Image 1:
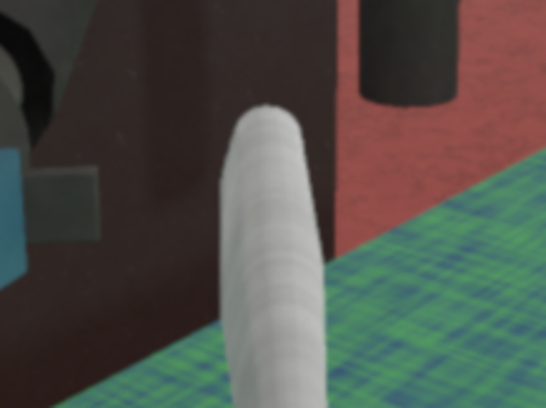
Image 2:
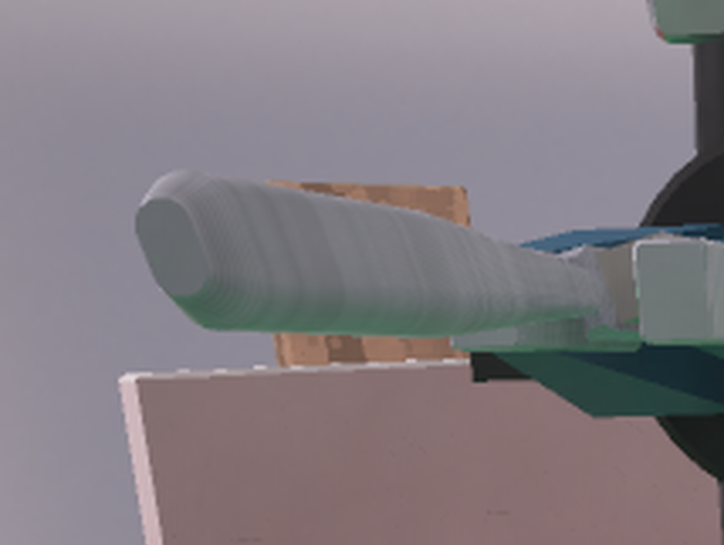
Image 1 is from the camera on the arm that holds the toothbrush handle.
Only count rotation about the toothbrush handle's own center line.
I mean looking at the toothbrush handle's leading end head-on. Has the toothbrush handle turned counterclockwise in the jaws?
yes

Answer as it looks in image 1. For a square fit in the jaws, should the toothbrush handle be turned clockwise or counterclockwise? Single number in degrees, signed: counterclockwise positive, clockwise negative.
15

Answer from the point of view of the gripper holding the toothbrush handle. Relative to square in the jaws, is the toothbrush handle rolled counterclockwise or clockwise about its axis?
clockwise

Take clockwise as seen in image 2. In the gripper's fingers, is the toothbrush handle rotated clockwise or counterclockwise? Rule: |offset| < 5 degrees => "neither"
counterclockwise
